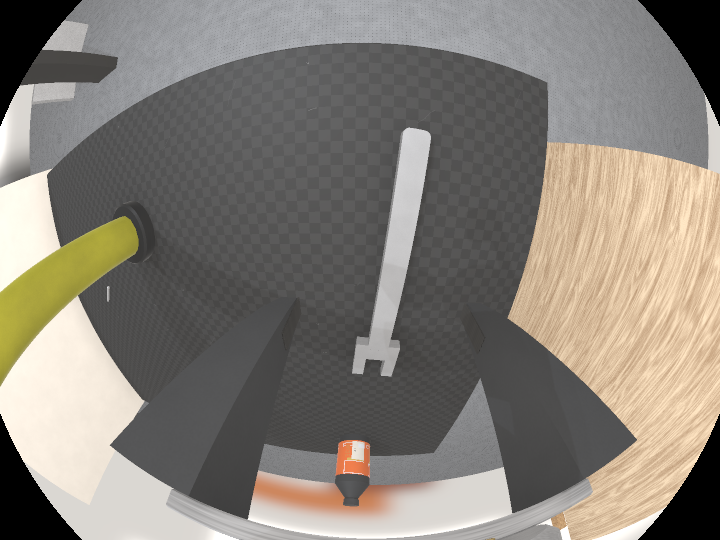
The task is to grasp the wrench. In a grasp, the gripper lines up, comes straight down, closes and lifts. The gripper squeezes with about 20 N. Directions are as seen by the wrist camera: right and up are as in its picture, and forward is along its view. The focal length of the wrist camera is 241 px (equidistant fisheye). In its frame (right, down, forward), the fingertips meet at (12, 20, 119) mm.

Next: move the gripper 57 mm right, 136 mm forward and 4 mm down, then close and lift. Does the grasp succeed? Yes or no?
No

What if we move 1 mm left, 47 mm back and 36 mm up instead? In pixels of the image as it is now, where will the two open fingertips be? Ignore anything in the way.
(261, 213) and (512, 225)

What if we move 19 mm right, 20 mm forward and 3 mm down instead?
(340, 306) and (476, 309)

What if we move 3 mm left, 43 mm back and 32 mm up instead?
(261, 229) and (502, 240)

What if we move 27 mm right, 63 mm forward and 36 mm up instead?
(355, 246) and (461, 251)
